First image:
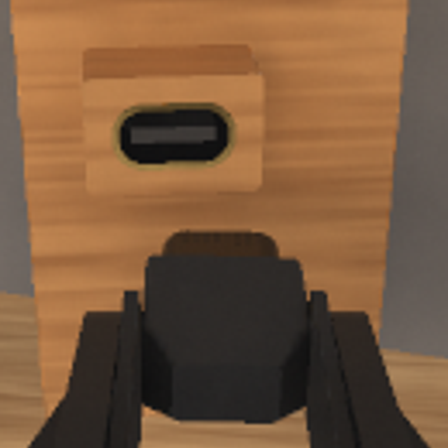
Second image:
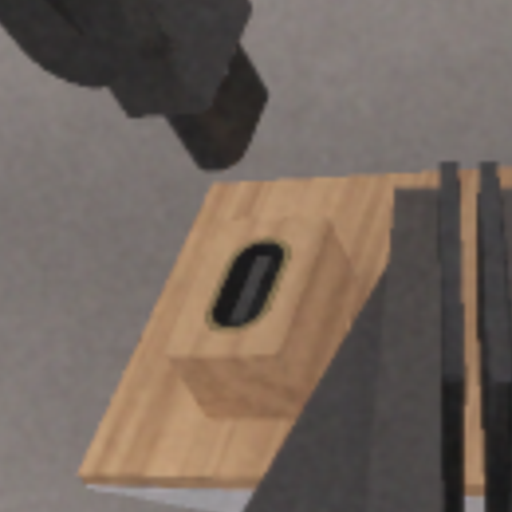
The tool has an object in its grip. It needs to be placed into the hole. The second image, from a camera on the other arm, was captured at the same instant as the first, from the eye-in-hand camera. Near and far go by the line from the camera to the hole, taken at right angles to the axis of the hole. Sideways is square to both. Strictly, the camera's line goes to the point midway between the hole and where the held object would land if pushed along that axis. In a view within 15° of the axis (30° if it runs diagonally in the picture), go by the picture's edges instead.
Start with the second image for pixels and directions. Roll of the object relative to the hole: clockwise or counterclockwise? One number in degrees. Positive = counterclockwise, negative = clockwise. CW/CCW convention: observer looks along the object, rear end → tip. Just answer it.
-2

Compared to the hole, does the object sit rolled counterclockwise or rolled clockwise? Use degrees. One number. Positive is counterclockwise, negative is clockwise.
-2

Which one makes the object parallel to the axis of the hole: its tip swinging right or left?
Left

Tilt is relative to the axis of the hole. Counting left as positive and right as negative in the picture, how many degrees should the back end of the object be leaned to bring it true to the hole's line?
-4°

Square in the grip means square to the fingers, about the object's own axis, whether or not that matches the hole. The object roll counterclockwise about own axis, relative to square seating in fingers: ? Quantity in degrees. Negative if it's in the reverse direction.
-2
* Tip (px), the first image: (220, 256)
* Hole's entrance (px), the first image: (174, 136)
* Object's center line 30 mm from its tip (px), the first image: (225, 375)
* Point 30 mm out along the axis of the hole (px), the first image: (191, 227)
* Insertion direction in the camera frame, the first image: [-0.08, -0.54, 0.84]
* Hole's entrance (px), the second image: (248, 284)
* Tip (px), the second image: (233, 127)
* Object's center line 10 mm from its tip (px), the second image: (198, 72)
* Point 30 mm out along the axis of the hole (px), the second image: (157, 122)
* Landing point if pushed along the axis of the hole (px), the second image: (301, 260)
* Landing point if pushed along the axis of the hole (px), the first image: (203, 180)
